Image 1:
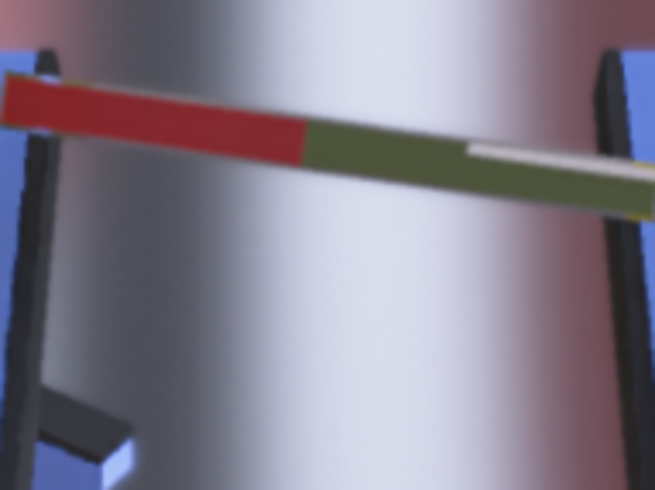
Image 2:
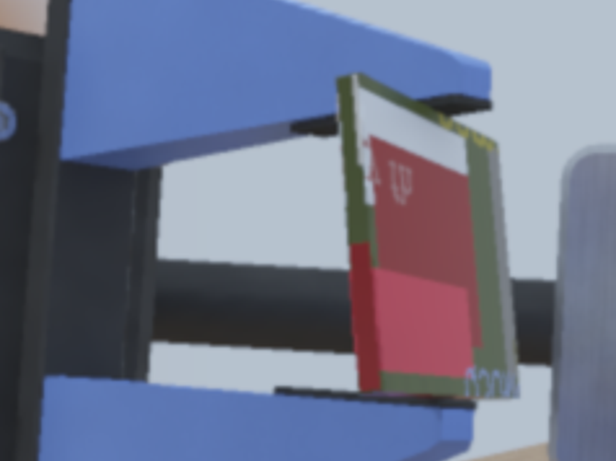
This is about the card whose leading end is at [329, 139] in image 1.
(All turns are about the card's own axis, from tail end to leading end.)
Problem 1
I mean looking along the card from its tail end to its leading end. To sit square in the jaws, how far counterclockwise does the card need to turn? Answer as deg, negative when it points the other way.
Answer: 8

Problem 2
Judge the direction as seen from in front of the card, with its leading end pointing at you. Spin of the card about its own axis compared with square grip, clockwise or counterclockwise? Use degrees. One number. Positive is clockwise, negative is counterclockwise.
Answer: -8

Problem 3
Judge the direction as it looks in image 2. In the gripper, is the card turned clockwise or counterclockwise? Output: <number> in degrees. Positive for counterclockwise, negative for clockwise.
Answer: 8

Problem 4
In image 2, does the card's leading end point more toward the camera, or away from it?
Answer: Toward
